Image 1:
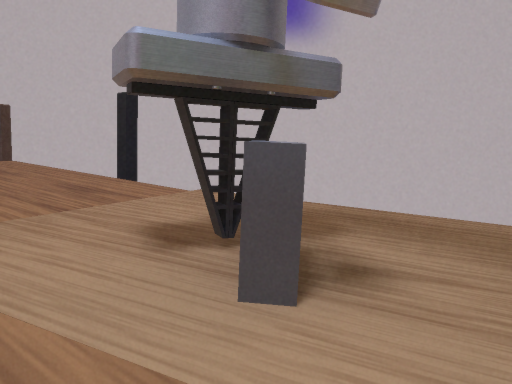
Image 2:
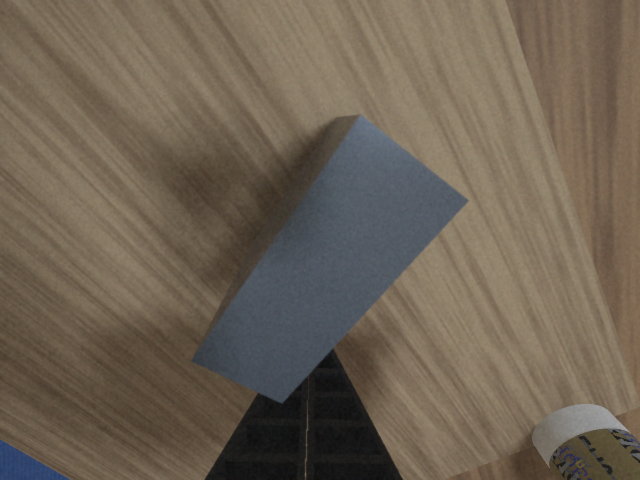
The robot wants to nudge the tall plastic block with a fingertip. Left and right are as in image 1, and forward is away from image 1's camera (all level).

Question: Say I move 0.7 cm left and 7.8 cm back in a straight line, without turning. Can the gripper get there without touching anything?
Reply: No
